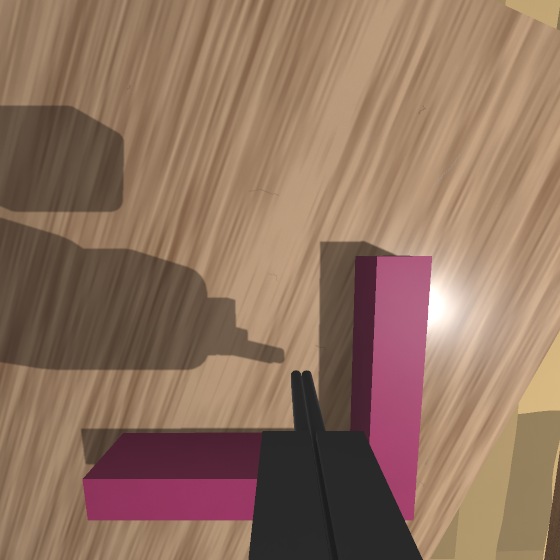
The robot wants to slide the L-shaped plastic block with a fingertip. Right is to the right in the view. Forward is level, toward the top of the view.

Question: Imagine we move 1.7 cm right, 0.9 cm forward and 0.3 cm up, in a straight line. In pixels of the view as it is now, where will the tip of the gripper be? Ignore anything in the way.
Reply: [336, 364]

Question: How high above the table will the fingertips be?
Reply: 2.1 cm

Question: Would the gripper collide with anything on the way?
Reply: No.

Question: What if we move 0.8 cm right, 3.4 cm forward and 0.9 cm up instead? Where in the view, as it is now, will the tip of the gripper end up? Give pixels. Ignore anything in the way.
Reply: [320, 320]

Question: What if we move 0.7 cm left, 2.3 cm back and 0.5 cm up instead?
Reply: [288, 424]

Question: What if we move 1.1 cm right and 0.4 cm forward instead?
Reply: [322, 370]

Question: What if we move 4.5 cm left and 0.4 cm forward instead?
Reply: [215, 369]
